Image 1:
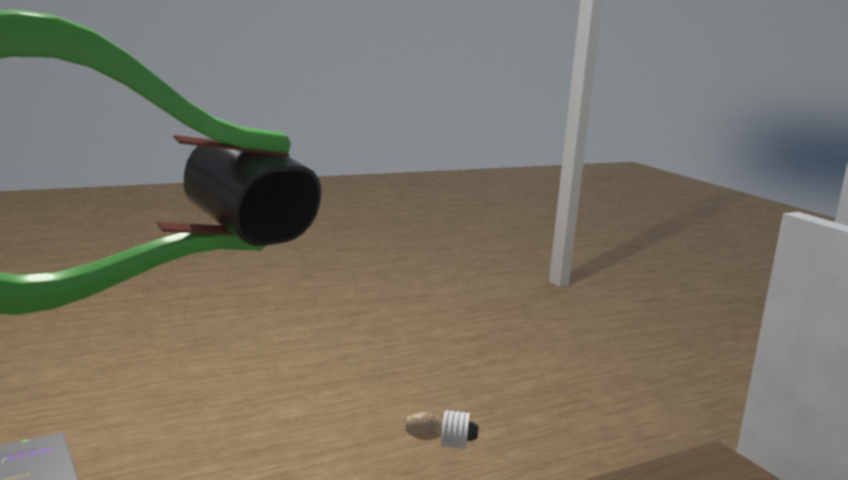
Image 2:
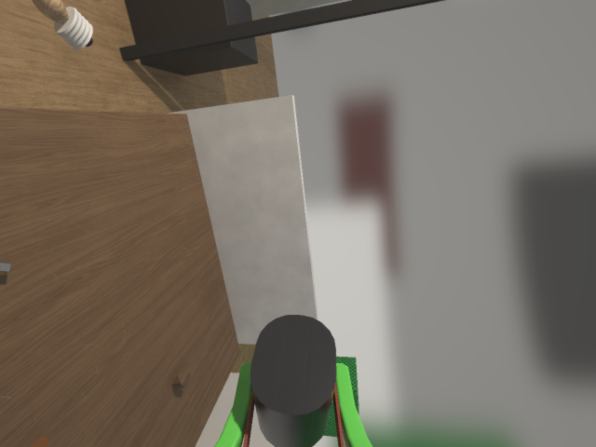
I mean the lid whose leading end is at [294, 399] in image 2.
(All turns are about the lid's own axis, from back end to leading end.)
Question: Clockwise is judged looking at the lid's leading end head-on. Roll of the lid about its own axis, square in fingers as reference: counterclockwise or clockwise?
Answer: Counterclockwise
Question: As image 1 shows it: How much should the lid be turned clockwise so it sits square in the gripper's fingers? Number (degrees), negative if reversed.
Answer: +5.7
